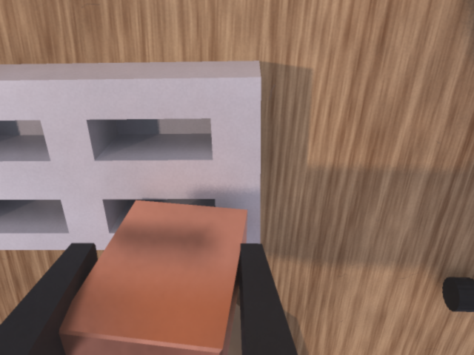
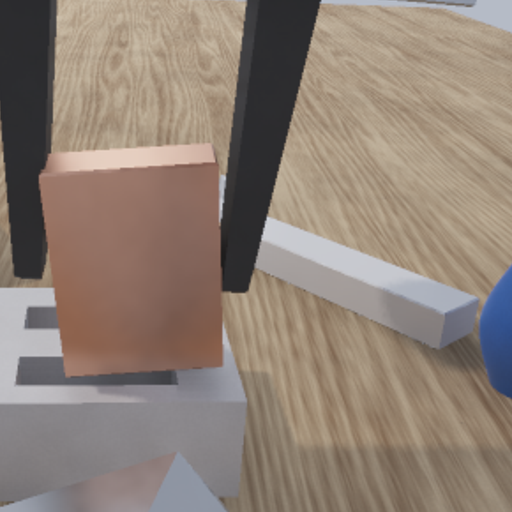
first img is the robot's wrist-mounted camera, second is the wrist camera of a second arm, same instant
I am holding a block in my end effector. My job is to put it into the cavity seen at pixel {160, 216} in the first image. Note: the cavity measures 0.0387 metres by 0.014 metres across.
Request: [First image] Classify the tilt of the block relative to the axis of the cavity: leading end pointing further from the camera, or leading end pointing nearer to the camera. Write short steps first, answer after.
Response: Leading end at (192, 219)
30 mm back along its center line: (167, 285)
If it were straight, that would be at (177, 280)
The difference has a component of 8.4 px further from the camera
At about 2.82 px/mm, that's 8.4 / 2.82 = 3.0 mm
Its rear end leans asin(3.0 / 30) = 6° that way, so its leading end points nearer to the camera
Final answer: nearer

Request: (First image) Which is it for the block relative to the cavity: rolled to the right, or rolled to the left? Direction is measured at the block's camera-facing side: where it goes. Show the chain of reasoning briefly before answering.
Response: Across its leading end, its midline runs from (140, 214) to (245, 224)
Matched to the cavity, that would run from (140, 216) to (245, 222)
So it's rolled about 2° to the right
Final answer: right

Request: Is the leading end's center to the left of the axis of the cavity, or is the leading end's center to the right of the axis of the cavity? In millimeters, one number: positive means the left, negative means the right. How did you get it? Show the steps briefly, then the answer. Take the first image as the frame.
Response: Leading end at (192, 219), cavity at (160, 216)
Gap along the axis ≈ 2.9 mm
Pushed straight in, it lands at (193, 214)
Its miss has a component of 30.7 px to the right
Scale that way ≈ 2.89 px/mm
Offset = 30.7 / 2.89 = 10.6 mm
Final answer: -10.6

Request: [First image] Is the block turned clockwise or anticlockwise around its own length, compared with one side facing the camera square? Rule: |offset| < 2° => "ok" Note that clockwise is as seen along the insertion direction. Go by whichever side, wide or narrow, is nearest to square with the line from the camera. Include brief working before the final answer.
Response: Across its leading end, its midline runs from (140, 214) to (245, 224)
Square to the camera, that would run from (141, 200) to (242, 237)
So it's rolled about 19° anticlockwise
Final answer: anticlockwise

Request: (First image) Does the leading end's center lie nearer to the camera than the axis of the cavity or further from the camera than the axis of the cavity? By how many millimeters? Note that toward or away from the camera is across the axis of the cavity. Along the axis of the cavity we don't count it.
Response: nearer, 4.6 mm

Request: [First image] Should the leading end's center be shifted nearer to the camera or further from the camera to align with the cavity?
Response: further

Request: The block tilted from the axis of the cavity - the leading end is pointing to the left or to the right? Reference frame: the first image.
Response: right

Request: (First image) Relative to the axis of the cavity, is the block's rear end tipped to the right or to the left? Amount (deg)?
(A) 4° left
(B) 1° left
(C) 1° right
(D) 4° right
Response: A

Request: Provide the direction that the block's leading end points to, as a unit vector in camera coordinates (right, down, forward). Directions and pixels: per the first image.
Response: [0.12, -0.49, 0.86]

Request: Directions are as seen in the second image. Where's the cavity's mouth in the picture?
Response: (96, 370)

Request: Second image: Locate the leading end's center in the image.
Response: (144, 358)

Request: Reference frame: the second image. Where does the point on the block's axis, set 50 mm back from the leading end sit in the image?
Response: (129, 166)

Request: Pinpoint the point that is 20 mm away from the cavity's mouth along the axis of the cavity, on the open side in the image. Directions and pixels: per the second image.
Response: (97, 296)

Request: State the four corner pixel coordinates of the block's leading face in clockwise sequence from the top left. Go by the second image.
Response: (71, 349), (216, 340), (220, 367), (68, 377)

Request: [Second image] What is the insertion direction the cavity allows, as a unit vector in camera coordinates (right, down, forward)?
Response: [-0.04, 0.91, 0.42]

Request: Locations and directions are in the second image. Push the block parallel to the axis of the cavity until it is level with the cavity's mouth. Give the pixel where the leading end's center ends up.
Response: (143, 368)
